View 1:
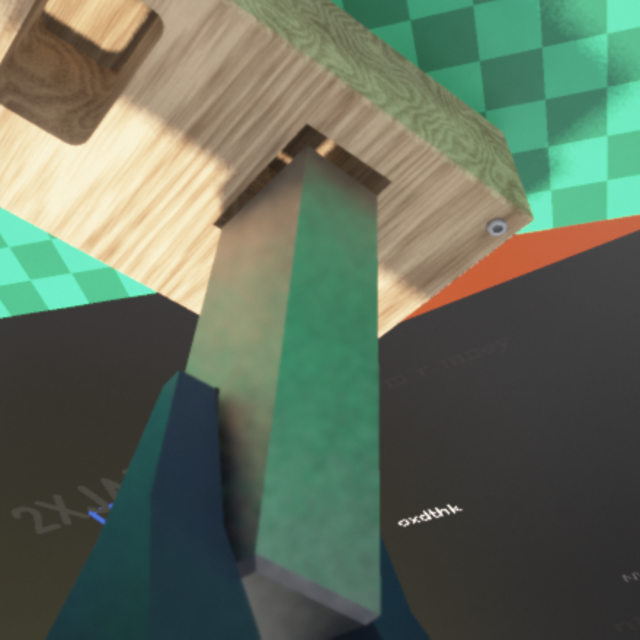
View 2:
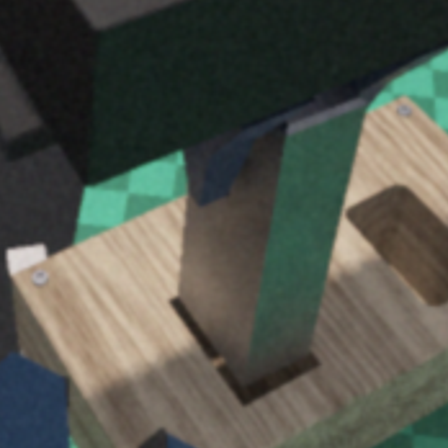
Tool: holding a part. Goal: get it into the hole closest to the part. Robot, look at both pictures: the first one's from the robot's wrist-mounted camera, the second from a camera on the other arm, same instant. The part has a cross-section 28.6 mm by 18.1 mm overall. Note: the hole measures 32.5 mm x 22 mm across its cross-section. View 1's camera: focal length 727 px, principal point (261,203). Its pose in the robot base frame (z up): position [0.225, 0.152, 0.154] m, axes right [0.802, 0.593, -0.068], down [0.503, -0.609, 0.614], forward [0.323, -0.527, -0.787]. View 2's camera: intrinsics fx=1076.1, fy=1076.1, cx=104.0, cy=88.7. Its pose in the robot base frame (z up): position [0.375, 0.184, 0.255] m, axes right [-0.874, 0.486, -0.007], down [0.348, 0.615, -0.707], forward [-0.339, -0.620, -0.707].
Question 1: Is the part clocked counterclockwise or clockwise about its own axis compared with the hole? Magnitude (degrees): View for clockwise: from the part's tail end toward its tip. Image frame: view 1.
1° clockwise
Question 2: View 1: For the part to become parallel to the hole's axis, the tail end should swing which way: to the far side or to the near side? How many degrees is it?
0°
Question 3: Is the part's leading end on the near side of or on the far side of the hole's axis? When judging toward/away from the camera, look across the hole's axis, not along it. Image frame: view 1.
Far side
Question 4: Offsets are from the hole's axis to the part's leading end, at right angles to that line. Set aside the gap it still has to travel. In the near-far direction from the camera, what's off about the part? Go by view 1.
It's too far from the camera.
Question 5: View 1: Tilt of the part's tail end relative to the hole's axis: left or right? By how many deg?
3° left
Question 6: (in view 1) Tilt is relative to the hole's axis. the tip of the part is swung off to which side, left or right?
right
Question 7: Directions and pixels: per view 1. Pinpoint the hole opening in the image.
(299,203)
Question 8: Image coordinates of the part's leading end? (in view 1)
(297,209)
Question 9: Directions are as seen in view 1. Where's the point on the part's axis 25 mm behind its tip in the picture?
(286,295)
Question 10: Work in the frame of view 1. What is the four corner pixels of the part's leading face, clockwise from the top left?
(230,224), (308,148), (369,192), (287,262)
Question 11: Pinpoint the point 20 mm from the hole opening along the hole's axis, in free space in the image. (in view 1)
(296,270)
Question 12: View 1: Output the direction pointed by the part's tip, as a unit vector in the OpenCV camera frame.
[0.12, -0.61, 0.78]
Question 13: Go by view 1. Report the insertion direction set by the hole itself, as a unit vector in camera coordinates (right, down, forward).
[0.07, -0.61, 0.79]
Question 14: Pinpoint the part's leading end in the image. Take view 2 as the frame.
(240,327)
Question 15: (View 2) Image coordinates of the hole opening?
(242,331)
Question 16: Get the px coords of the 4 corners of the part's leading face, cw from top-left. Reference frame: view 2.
(183,299), (238,275), (300,356), (243,383)
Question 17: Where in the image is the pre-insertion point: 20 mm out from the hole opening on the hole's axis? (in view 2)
(250,282)
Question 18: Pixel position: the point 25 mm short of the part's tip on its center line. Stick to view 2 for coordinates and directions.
(251,260)
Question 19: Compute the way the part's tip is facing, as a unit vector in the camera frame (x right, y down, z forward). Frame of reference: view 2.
[-0.01, 0.74, 0.67]
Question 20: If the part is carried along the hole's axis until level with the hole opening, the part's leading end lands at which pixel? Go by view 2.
(240,329)
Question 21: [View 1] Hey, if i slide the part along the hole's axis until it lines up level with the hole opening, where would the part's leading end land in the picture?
(297,206)
